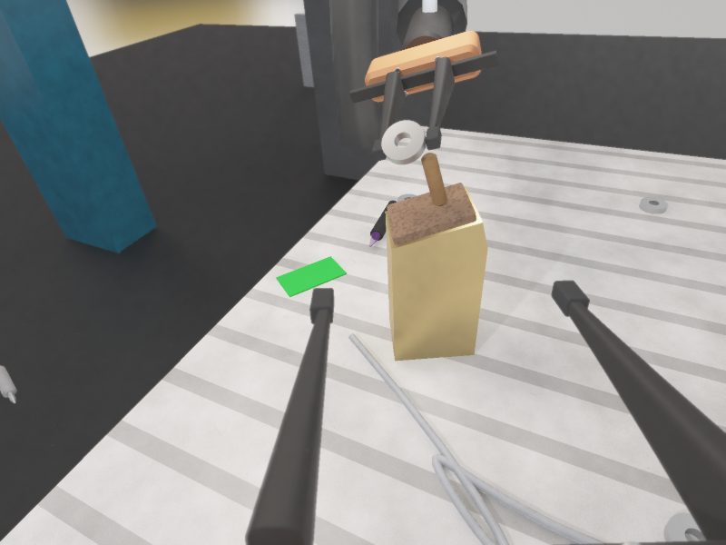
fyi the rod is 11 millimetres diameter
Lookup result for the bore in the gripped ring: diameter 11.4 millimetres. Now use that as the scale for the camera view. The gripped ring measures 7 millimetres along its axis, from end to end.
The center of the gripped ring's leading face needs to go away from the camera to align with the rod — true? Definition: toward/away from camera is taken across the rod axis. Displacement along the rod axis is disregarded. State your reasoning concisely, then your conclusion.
Leading end at [405, 145], rod at [428, 155]
Gap along the axis ≈ 10.6 mm
Pushed straight on, it lands at [409, 159]
Its miss has a component of 1.5 px away from the camera
Scale that way ≈ 0.65 px/mm
Offset = 1.5 / 0.65 = 2.3 mm
So: No

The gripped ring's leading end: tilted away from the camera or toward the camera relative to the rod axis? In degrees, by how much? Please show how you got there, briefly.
If it were straight, the gripped ring would be seen about 66° from end-on
It's seen about 34° from end-on
Its back end leans 66 - 34 = 32° toward the camera, so its leading end points away from the camera
So: Away, 32°

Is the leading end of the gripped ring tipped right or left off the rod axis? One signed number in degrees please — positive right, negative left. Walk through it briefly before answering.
Leading end at [405, 145]
10 mm back along its center line: [401, 137]
If it were straight, that would be at [401, 131]
The difference has a component of 1.5 px left
At about 1.54 px/mm, that's 1.5 / 1.54 = 1.0 mm
Its back end leans asin(1.0 / 10) = 6° that way, so its leading end points right
So: +6

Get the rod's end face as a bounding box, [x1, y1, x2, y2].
[423, 152, 433, 157]

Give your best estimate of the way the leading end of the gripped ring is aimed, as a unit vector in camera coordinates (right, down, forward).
[0.34, 0.26, 0.90]

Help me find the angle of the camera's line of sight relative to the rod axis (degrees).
64°

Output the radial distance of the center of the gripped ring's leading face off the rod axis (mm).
13.1 mm
